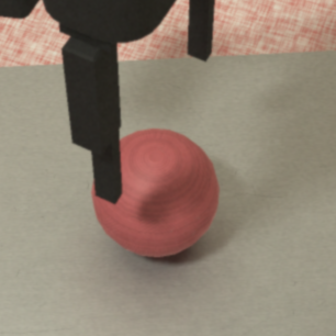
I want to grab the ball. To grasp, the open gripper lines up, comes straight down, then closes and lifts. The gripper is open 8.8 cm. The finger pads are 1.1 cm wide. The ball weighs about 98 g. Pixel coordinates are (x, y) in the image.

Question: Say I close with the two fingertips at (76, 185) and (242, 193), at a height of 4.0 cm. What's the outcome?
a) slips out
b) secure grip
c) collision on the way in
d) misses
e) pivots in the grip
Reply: b
